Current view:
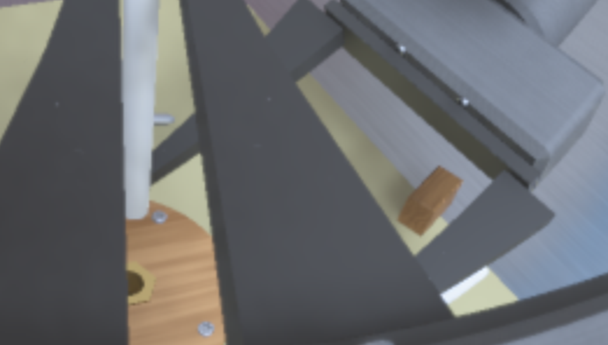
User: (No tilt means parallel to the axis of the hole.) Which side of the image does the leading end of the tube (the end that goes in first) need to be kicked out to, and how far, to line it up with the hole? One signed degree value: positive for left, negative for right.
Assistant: 3.5°
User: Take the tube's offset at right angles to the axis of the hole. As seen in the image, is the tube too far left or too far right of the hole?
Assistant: Too far left
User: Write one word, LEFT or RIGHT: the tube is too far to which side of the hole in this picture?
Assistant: LEFT
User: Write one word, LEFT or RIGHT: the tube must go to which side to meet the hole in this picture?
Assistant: RIGHT
